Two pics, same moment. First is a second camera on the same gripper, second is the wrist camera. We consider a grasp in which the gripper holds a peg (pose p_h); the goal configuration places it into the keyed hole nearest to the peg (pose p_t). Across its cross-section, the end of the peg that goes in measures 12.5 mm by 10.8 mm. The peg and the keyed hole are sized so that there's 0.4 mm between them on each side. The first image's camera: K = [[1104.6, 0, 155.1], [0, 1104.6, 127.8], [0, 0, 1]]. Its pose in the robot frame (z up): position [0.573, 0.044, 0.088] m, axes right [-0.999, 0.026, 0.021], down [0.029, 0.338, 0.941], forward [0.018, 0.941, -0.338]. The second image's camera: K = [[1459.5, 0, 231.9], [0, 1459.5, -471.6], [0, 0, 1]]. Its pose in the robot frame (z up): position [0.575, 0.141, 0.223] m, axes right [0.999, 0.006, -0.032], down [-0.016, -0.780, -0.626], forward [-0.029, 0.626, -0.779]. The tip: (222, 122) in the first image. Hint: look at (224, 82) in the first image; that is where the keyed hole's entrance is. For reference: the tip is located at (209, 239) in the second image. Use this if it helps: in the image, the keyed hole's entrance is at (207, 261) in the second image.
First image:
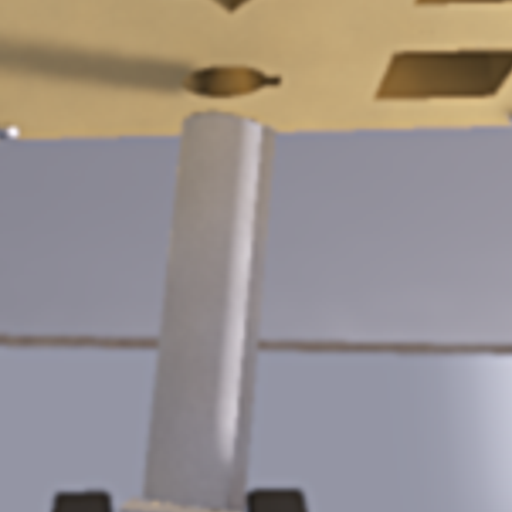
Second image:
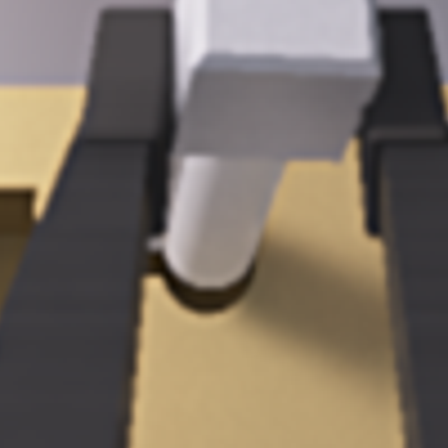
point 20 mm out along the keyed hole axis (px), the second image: (198, 218)
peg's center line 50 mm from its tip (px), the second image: (257, 74)
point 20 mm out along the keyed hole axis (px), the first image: (231, 226)
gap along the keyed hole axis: 5.2 mm
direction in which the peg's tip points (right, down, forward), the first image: [0.11, -0.95, 0.28]
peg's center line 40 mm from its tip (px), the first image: (192, 429)
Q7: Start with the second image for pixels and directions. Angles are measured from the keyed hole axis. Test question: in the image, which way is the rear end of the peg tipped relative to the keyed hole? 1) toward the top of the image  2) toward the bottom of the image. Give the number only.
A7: 1
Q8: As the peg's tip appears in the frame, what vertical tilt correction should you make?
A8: Tip tilted up
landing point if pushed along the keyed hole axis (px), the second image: (211, 249)
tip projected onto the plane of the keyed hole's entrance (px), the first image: (220, 86)
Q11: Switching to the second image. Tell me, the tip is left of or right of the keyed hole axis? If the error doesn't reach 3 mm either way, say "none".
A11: none
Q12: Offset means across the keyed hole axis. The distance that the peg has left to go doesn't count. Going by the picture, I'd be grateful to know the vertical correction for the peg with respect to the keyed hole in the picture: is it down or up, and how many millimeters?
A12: Down, 1.3 mm
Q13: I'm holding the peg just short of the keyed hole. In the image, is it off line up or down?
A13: up
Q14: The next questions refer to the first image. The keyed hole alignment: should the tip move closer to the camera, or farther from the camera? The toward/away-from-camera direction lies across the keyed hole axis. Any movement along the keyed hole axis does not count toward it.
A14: closer
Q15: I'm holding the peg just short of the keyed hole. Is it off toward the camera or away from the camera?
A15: It's off away from the camera.
